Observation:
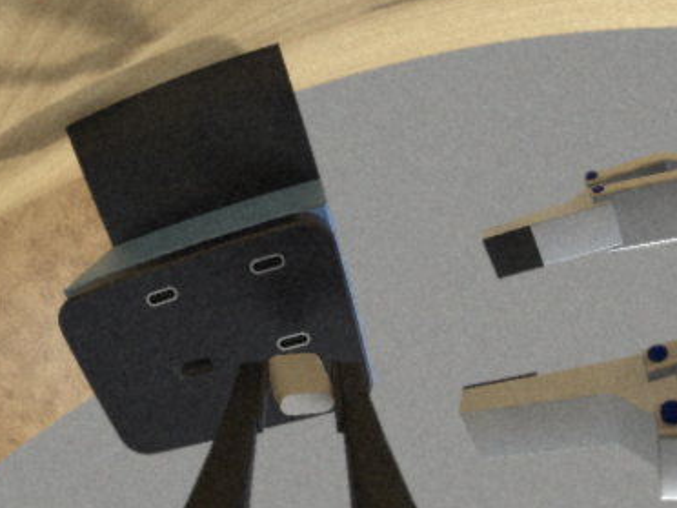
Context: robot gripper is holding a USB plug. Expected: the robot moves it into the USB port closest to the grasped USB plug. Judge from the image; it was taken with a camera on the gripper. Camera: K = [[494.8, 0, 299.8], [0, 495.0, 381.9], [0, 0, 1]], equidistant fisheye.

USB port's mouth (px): [293, 341]
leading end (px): [289, 353]
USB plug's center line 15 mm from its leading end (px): [298, 377]
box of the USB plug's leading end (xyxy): [275, 348, 303, 358]
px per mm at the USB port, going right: 3.3
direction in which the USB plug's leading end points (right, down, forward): [-0.17, -0.47, 0.87]
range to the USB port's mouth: 15.1 cm
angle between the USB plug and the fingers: 10°
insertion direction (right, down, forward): [0.00, -0.52, 0.85]
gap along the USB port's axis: 10.2 mm
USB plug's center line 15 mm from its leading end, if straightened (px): [288, 380]
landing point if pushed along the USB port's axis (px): [290, 337]

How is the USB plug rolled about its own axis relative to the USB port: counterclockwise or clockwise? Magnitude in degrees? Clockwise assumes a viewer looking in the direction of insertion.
16° clockwise

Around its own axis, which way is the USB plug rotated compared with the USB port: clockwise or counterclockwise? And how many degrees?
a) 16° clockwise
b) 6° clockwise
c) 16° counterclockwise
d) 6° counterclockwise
a

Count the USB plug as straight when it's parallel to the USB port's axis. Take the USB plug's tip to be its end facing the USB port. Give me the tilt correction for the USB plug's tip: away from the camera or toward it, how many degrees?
Toward the camera, 4°

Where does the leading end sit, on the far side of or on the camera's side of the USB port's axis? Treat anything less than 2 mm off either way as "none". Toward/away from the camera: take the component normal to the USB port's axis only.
none

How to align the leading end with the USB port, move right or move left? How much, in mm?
1.0 mm right

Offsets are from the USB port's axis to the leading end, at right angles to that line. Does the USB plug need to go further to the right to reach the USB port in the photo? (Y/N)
Y

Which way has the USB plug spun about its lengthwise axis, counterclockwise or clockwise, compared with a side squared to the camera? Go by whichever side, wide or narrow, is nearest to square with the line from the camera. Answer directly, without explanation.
clockwise

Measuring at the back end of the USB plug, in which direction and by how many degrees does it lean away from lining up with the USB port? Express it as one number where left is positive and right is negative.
-9°

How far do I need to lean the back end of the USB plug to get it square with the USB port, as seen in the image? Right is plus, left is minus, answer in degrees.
-9°
